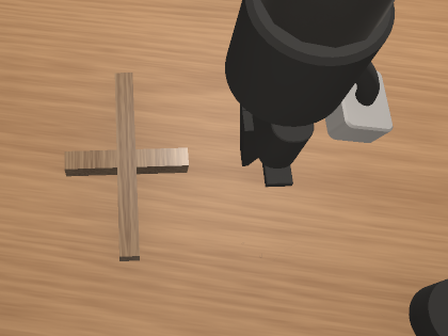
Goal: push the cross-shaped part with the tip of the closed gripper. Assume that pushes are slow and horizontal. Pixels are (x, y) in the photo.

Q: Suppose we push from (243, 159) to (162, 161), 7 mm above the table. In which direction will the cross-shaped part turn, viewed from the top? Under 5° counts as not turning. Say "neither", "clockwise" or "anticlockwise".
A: neither
